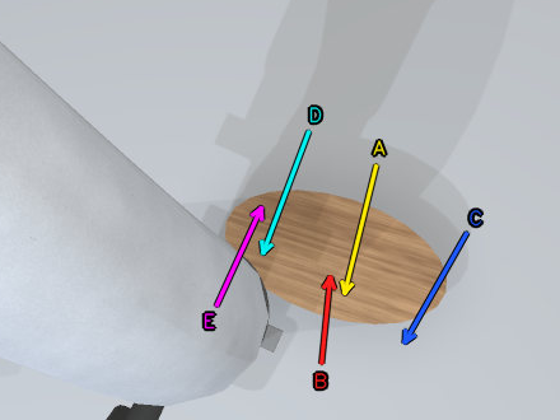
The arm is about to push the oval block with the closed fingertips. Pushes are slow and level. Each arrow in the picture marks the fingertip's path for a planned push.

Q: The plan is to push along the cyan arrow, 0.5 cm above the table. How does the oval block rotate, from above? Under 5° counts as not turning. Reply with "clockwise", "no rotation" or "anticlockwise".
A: anticlockwise
